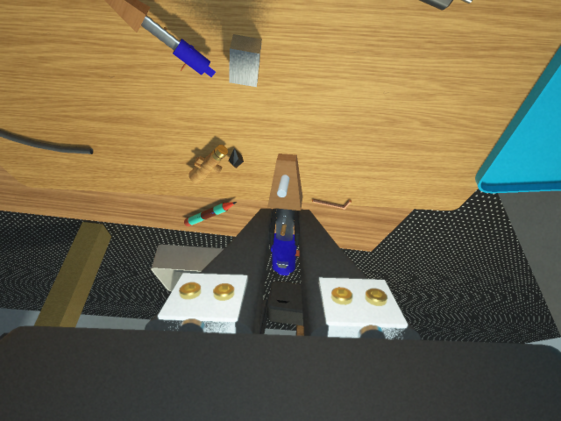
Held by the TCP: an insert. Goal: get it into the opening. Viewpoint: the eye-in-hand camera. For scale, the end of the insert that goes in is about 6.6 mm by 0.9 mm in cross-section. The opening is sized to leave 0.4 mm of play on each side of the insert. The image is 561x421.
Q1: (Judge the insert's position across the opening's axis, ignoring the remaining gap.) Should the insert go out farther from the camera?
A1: No
